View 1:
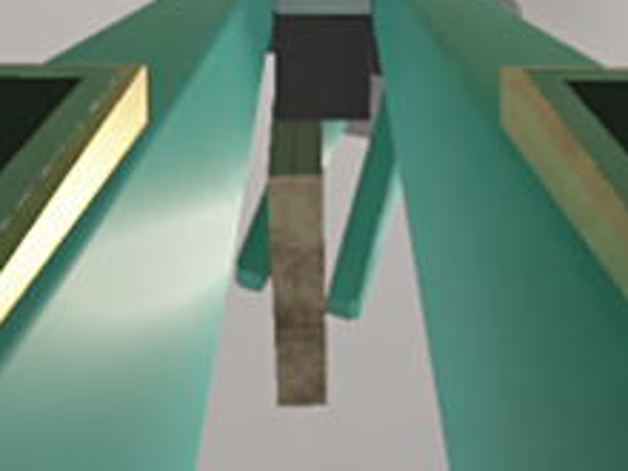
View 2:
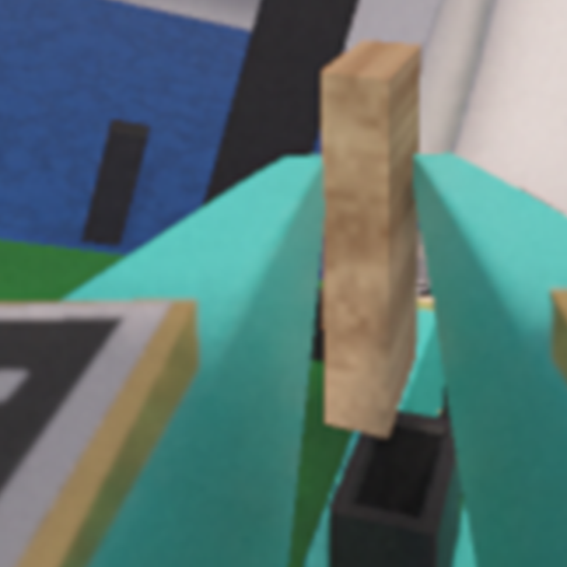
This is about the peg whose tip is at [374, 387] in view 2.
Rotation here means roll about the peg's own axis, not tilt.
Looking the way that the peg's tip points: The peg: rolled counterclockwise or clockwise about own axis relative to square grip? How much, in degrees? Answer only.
Clockwise, 17 deg

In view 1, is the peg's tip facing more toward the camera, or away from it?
Toward

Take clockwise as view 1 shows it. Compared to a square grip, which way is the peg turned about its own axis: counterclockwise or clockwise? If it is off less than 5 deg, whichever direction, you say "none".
Counterclockwise

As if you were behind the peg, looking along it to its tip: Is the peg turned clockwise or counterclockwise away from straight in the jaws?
Clockwise

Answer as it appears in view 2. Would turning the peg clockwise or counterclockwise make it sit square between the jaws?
Counterclockwise
